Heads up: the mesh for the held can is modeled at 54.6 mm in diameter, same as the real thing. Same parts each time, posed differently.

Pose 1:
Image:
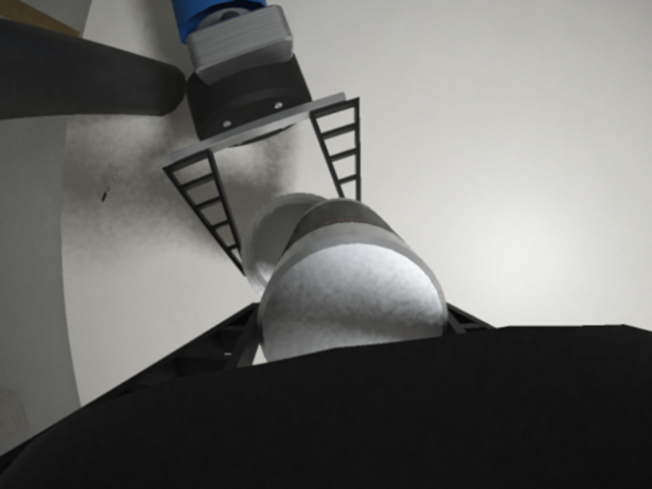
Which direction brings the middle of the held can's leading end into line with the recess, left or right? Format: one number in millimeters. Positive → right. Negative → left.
-22.9
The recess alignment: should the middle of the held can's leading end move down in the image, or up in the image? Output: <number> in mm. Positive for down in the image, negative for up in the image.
4.7
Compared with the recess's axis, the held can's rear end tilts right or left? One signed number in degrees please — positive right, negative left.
-4
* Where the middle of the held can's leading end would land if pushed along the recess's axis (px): (339, 244)

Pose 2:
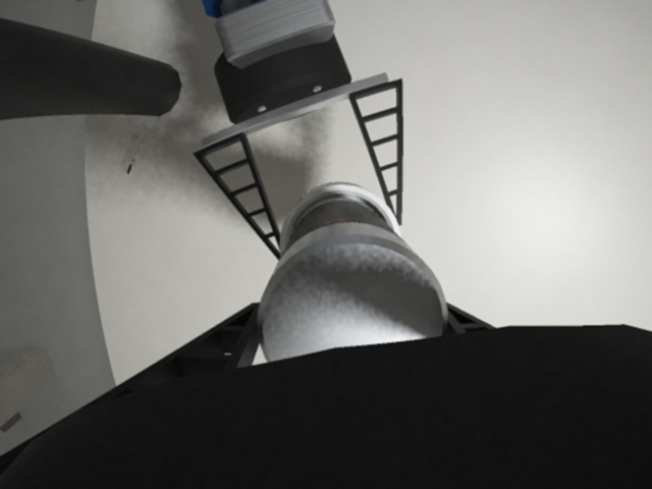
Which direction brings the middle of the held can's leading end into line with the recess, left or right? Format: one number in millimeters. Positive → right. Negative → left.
0.4
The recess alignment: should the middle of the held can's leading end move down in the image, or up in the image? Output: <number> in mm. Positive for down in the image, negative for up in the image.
0.7
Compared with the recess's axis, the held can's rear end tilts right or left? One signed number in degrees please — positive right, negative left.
0
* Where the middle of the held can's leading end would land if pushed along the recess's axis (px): (340, 244)

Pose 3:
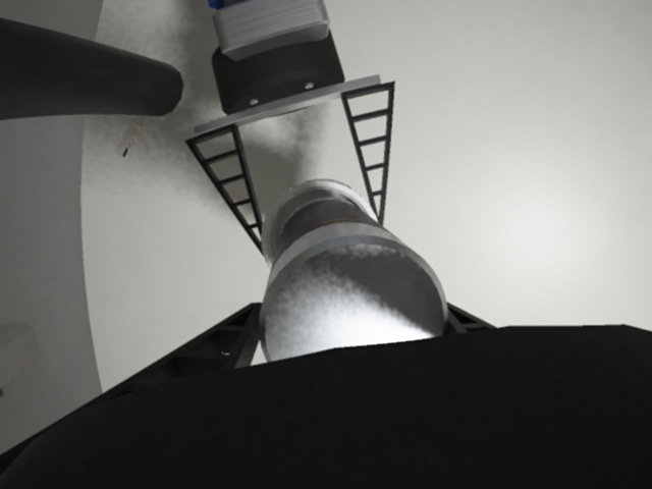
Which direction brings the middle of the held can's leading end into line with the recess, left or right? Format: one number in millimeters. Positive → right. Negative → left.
-4.1
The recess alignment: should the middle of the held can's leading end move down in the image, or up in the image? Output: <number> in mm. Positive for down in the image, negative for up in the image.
-0.9
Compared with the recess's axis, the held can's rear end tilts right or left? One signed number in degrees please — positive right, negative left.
4
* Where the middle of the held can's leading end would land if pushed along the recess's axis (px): (327, 242)
